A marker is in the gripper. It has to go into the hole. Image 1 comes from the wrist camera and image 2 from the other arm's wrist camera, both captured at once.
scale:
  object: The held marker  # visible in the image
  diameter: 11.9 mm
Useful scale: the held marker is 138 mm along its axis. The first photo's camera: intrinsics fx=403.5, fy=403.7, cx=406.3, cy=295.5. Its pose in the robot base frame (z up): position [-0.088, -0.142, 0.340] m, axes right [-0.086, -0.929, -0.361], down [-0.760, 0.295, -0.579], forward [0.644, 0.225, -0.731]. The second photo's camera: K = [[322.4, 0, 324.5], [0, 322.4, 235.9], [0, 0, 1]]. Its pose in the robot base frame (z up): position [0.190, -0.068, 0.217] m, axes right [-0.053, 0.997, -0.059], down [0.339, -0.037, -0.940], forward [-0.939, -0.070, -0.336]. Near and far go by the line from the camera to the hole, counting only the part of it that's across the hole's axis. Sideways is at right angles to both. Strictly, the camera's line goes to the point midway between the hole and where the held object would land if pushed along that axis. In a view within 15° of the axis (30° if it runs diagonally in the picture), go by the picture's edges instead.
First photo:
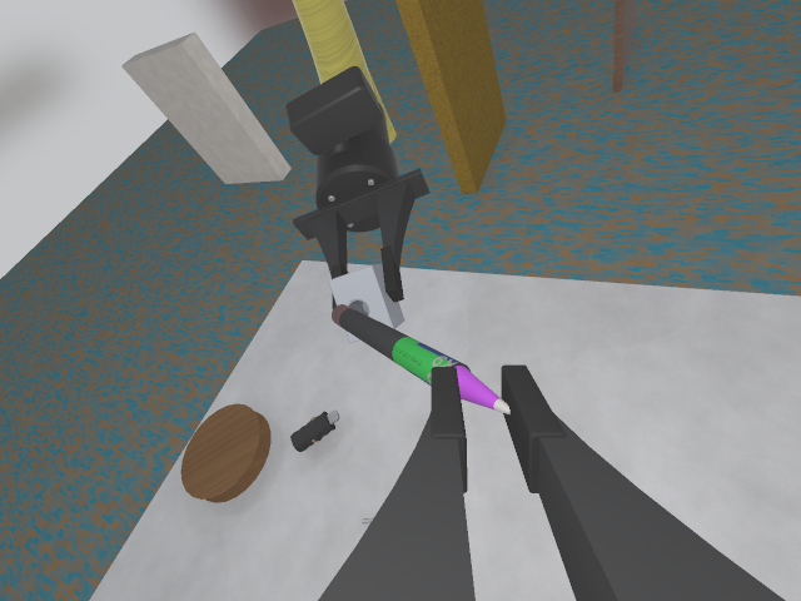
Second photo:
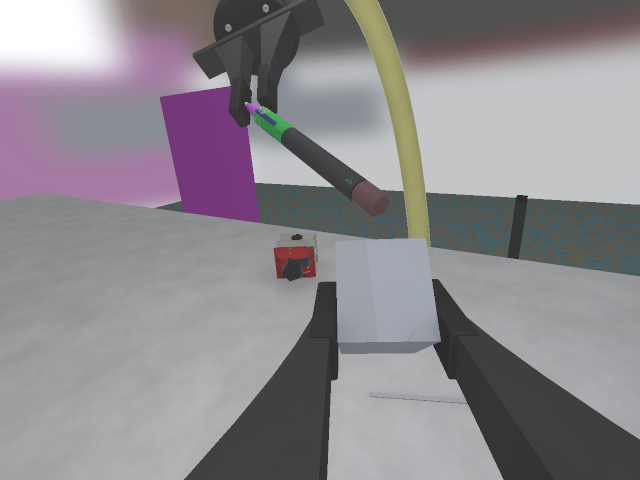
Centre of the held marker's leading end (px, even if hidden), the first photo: x=341, y=314
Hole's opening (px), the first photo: x=357, y=311
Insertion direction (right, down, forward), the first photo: [0.20, -0.11, 0.97]
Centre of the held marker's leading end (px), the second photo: x=380, y=206
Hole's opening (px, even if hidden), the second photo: x=382, y=262
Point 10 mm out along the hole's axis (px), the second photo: x=381, y=239
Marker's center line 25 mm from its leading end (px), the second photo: x=345, y=179
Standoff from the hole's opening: 2.46 cm
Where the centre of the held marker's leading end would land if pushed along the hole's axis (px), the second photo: x=385, y=260
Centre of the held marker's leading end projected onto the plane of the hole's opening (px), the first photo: x=355, y=308
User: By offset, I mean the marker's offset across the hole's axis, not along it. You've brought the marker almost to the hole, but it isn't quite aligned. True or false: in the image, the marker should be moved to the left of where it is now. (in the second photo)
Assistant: True
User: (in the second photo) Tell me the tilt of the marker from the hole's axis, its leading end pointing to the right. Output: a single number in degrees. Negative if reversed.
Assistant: +38
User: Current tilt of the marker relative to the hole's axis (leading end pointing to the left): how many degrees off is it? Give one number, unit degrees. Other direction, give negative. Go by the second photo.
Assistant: -38
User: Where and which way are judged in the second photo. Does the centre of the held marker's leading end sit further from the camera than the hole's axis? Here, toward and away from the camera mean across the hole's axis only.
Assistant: No
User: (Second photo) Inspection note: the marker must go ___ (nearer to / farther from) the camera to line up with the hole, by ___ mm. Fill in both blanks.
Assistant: Farther from, 2.3 mm
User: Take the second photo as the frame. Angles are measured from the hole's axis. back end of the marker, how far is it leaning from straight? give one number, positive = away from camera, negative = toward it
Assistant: +13°
